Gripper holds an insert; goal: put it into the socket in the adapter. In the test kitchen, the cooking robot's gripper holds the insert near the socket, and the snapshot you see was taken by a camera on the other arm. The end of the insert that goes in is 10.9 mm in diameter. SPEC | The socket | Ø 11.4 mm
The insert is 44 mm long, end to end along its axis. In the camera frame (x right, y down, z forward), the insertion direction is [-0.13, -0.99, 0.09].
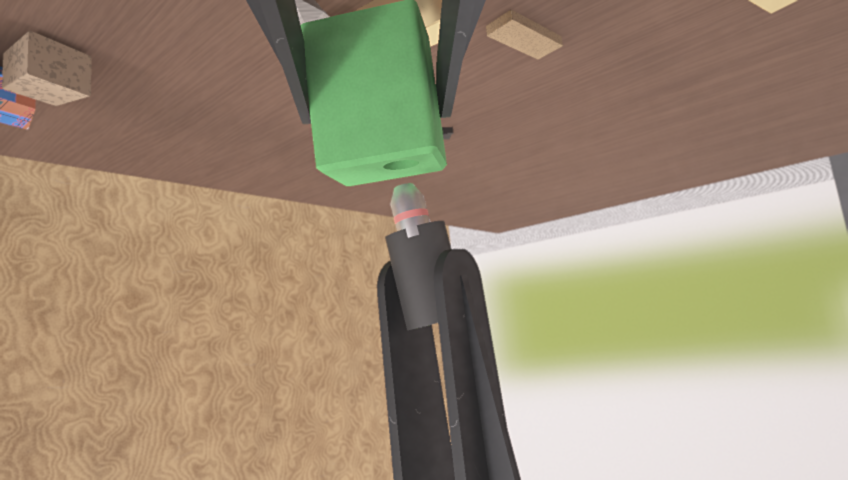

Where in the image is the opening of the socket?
(401, 165)
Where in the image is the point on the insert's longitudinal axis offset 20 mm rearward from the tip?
(418, 247)
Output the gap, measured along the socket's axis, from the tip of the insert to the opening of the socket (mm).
6.7
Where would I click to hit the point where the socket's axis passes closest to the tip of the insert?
(403, 185)
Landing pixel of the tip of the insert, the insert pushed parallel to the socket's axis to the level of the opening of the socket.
(401, 166)
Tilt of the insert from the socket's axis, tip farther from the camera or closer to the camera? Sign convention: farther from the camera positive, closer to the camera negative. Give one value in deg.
5
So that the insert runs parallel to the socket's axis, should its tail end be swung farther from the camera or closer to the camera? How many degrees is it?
5 degrees farther
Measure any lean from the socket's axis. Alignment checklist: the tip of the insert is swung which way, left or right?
left
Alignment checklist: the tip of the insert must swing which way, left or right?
right
